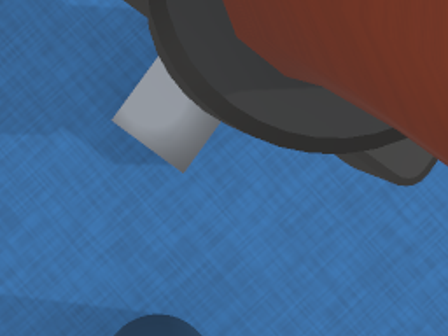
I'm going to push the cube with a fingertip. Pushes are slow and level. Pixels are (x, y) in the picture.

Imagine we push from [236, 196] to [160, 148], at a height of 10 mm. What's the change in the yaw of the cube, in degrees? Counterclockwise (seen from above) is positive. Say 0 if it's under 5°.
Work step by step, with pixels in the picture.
In the picture, it goes mostly left.
The center of mass is at [172, 109].
The push's line passes below the center of mass.
Pushing left, below the center of mass, turns it clockwise.
Answer: -35
